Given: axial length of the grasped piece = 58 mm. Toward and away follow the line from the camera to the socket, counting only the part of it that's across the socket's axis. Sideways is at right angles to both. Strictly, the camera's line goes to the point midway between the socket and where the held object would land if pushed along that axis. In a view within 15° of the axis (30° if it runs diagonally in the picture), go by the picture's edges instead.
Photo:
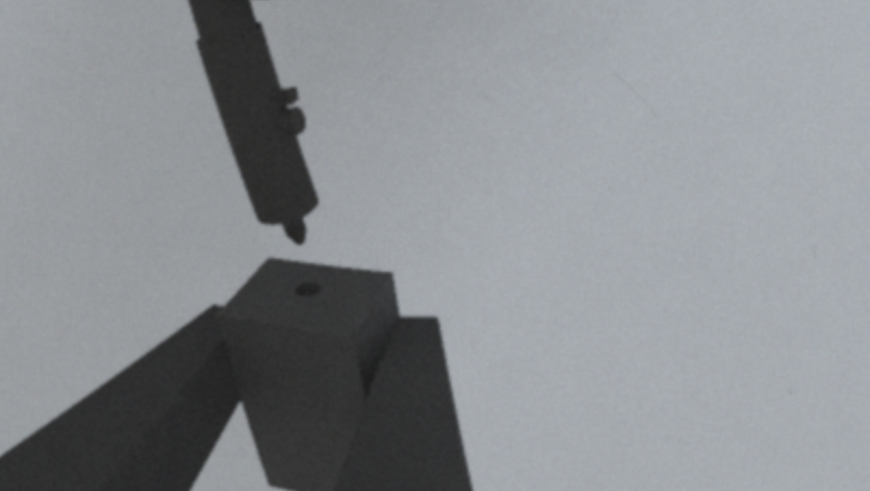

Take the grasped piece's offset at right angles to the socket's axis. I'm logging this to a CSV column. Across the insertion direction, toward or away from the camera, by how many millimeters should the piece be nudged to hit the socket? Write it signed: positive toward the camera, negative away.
8.6
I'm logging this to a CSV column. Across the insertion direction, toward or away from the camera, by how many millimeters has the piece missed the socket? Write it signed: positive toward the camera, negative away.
-8.6
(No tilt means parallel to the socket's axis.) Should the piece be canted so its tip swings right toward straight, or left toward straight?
Left
